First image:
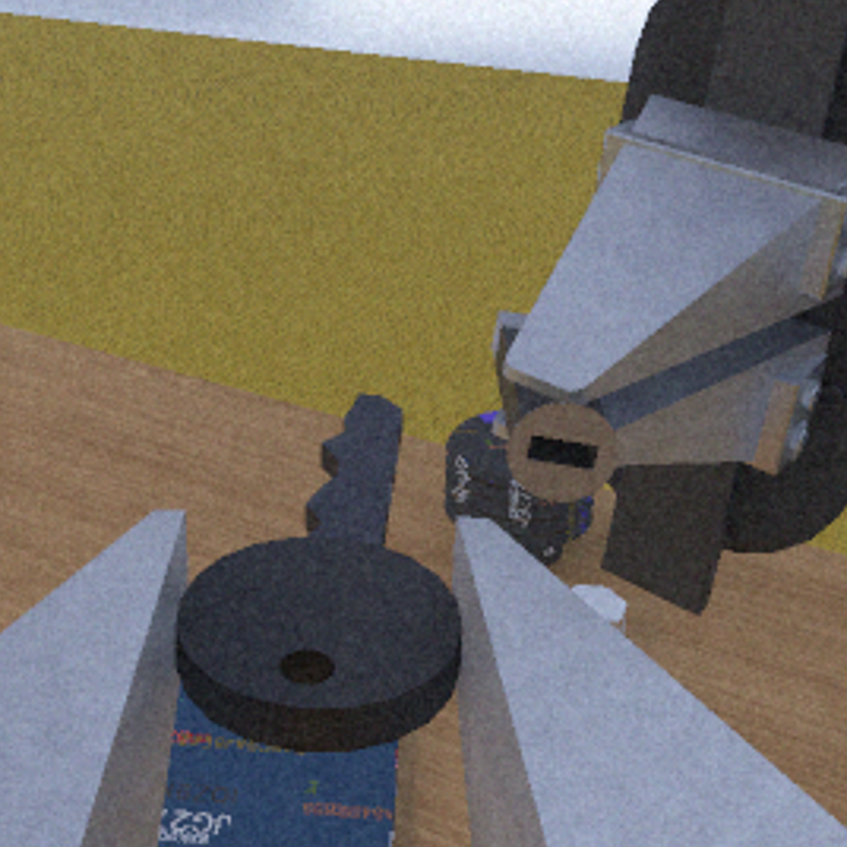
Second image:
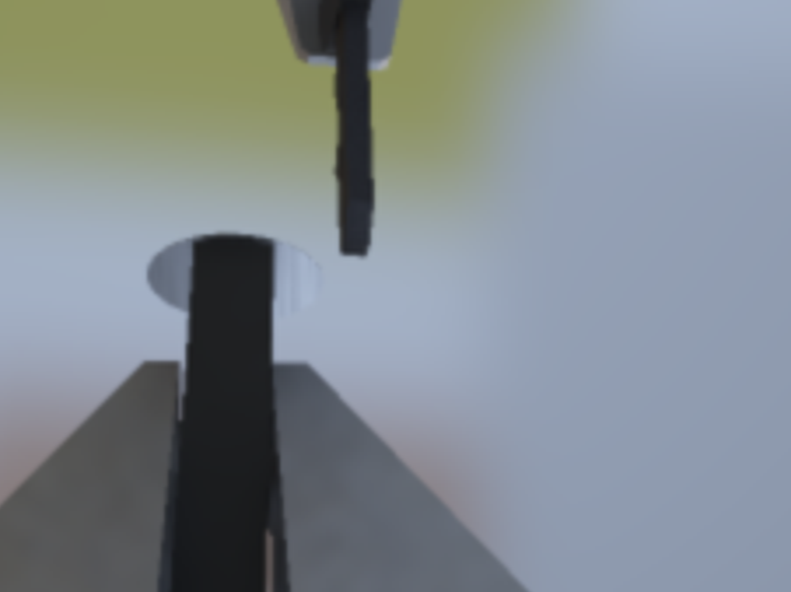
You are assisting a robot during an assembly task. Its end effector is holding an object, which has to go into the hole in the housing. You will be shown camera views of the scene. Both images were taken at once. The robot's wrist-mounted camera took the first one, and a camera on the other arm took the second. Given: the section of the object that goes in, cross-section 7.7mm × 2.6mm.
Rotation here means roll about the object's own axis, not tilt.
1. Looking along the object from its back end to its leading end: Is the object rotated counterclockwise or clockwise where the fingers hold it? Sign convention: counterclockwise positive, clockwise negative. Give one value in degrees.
0

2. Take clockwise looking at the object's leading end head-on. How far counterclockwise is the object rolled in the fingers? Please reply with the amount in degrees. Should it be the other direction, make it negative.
0

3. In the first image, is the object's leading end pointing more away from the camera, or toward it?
away
